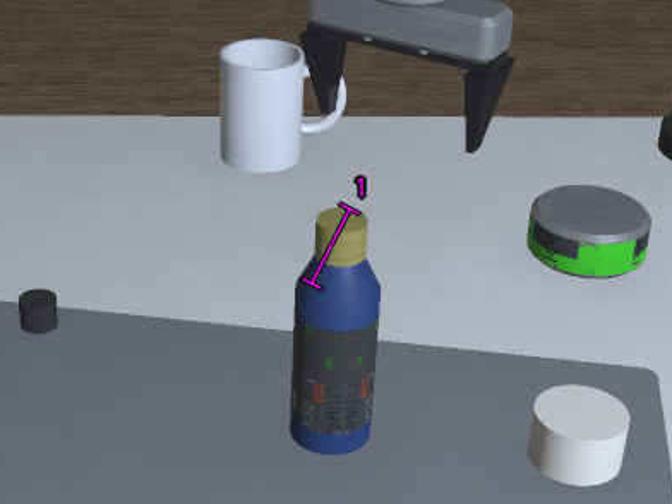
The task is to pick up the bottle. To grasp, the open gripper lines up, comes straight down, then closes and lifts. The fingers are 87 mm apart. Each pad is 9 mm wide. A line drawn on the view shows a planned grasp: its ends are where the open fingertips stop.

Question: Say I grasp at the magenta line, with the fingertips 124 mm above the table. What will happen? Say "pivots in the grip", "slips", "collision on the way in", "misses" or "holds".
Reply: holds
